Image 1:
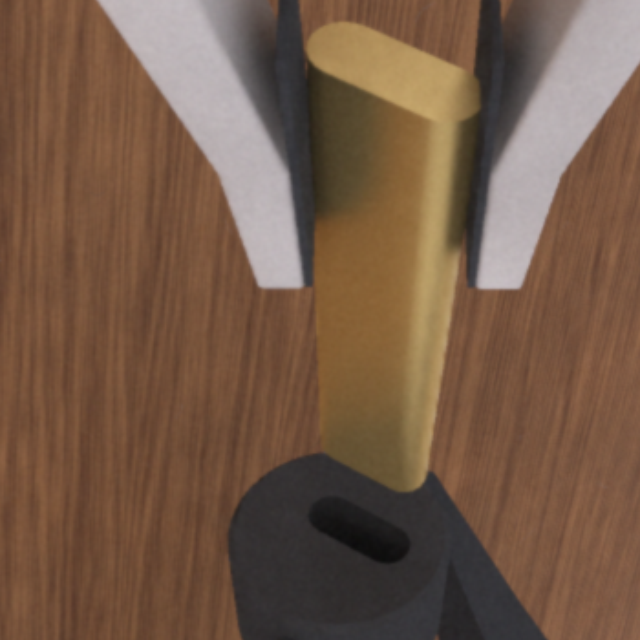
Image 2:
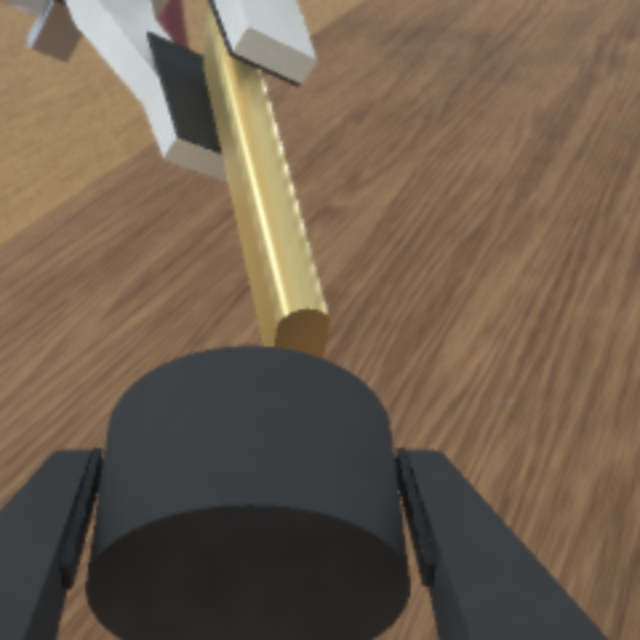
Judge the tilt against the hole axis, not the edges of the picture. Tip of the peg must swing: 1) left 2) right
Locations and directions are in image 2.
1
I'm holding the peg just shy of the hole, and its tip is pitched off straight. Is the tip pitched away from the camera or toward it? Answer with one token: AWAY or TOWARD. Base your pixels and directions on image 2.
AWAY
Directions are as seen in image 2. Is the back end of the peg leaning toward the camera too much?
Yes
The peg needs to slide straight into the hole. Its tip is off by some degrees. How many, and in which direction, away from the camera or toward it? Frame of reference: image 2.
6 degrees, away from the camera.
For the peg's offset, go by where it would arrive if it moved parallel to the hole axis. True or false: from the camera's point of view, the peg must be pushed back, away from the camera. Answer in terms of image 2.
False
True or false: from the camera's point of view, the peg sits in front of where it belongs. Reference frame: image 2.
False
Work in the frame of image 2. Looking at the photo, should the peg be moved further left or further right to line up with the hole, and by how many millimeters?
Further left, 5 mm
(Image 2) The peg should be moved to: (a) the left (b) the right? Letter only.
a
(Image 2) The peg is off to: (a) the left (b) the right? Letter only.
b
